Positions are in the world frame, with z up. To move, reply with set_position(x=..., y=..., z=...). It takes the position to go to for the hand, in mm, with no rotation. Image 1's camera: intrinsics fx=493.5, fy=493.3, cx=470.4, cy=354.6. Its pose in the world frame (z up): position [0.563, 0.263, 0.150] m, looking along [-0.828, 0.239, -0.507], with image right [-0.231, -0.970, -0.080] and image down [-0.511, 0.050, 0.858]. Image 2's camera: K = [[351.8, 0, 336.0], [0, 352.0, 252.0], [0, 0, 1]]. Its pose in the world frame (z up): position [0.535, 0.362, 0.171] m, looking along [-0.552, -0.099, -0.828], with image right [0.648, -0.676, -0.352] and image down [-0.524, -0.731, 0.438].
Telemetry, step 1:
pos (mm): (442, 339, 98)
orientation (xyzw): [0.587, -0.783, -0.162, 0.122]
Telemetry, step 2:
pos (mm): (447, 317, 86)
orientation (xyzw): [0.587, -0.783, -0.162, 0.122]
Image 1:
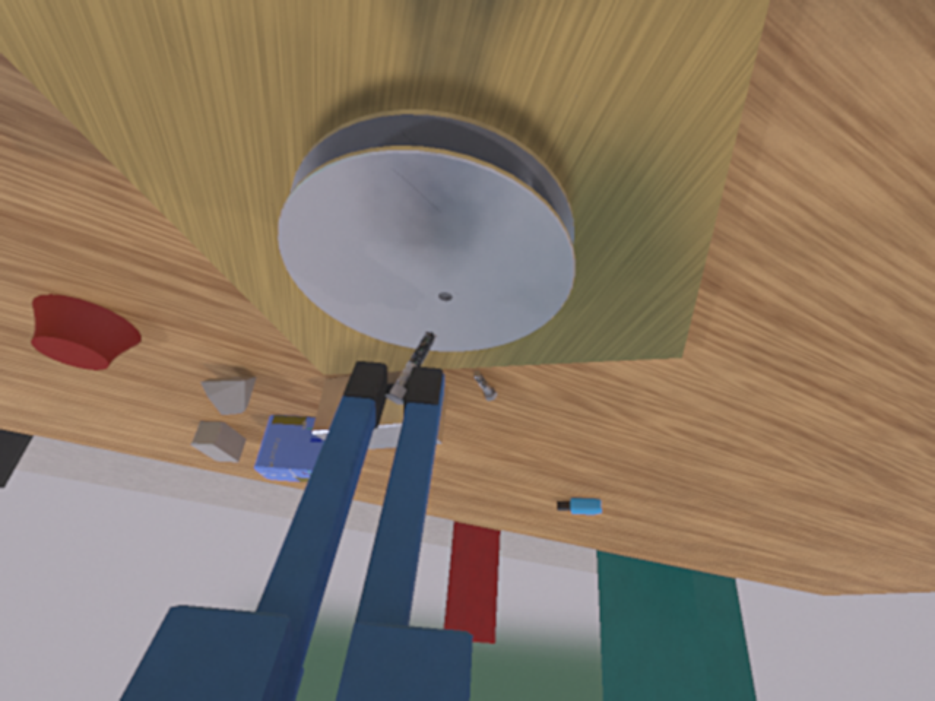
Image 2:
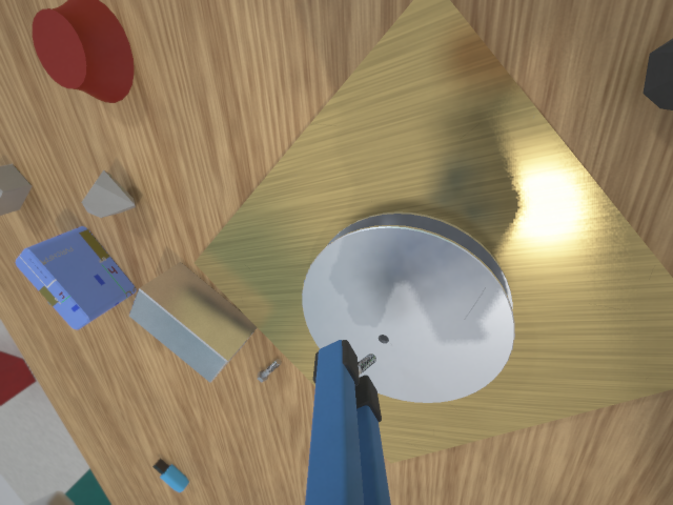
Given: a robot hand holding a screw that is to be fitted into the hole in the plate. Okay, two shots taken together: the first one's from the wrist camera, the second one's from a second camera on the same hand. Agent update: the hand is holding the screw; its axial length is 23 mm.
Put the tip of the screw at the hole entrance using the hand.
set_position(x=446, y=315, z=71)
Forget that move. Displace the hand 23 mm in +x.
set_position(x=470, y=317, z=86)
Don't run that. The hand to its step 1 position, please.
set_position(x=442, y=339, z=98)
